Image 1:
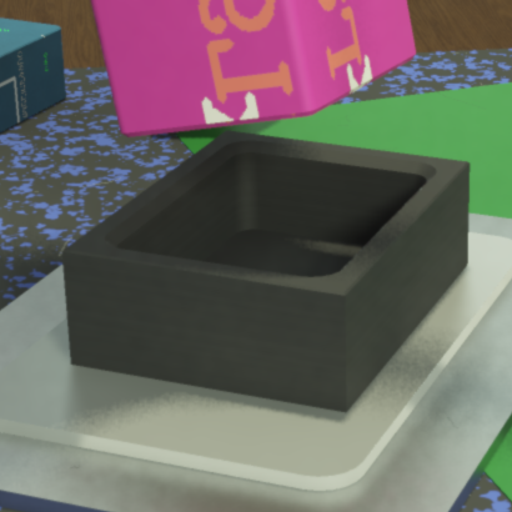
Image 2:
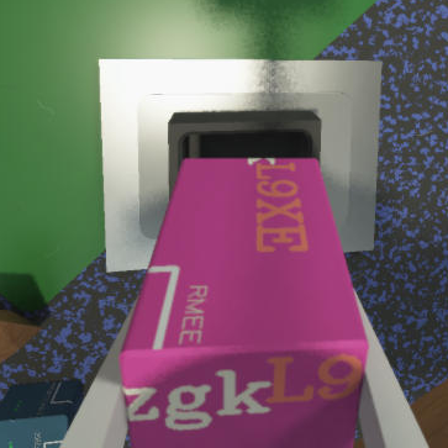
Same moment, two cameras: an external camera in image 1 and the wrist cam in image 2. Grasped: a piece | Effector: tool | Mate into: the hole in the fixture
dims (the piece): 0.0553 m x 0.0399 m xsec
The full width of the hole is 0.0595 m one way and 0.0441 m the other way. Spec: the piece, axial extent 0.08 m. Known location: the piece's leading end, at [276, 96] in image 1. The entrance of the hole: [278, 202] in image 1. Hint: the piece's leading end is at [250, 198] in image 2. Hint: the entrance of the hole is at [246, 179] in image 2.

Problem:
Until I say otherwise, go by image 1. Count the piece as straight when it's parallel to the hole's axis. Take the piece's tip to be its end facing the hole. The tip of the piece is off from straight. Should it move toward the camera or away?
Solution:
away
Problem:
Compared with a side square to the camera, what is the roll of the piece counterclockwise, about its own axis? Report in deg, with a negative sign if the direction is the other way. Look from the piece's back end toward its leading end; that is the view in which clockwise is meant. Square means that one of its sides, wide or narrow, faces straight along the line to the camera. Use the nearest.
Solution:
-26.2
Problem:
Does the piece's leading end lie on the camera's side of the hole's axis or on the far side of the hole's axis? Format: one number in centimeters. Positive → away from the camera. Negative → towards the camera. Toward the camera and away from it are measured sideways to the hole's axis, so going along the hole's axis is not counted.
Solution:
0.0
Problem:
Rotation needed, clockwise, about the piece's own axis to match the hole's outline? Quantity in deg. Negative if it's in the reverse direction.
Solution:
0.0
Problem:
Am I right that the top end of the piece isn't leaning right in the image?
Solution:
Yes
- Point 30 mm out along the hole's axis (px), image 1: [275, 56]
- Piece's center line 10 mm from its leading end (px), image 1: [266, 45]
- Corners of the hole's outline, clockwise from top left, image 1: [107, 242], [239, 141], [432, 167], [325, 275]
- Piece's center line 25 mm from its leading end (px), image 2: [249, 241]
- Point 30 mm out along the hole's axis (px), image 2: [252, 206]
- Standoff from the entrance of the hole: 2.2 cm
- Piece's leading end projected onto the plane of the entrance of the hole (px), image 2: [246, 179]
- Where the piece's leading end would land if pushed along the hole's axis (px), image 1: [279, 202]
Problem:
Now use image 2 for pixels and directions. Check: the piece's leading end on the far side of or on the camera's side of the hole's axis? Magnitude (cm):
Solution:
0.0 cm
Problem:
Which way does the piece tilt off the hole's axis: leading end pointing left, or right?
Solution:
Right
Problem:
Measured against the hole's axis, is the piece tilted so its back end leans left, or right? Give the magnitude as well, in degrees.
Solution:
7.3° left
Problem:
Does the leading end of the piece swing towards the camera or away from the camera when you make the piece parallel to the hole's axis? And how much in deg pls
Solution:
12.0° away
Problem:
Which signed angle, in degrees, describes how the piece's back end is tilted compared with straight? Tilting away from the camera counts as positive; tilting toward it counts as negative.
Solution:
+12.0°
